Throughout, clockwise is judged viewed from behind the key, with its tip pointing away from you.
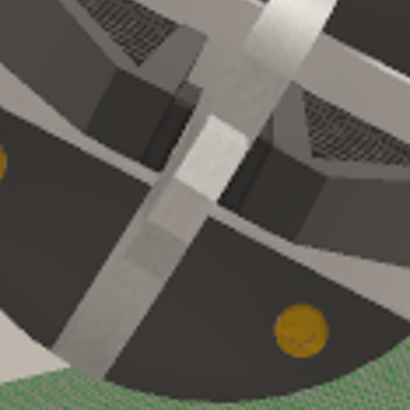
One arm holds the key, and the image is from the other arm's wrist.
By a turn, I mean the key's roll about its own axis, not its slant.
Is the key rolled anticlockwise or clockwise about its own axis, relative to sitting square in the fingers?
anticlockwise

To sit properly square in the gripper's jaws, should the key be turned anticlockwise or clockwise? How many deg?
4° clockwise

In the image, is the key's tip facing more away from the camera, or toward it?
toward
